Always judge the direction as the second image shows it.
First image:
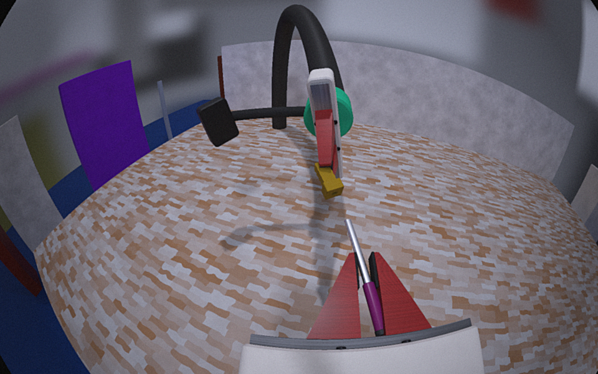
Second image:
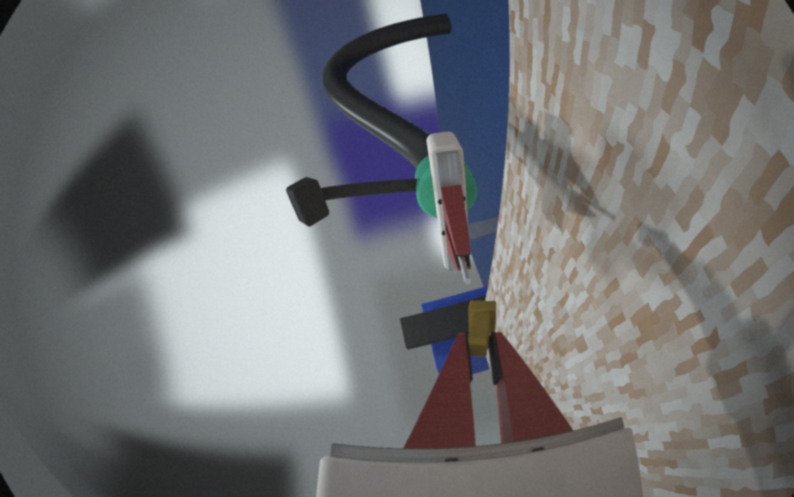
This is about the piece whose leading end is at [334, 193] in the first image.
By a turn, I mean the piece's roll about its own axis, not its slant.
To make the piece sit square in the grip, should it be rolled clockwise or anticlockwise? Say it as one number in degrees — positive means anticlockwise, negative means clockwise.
-7.1
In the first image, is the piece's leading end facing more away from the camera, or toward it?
toward
